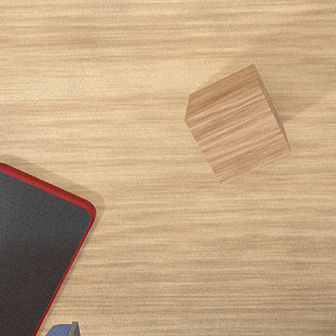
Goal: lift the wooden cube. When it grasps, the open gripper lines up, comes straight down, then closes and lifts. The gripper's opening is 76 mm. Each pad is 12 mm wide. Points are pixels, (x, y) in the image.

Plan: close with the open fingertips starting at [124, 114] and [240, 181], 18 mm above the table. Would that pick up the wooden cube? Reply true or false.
false
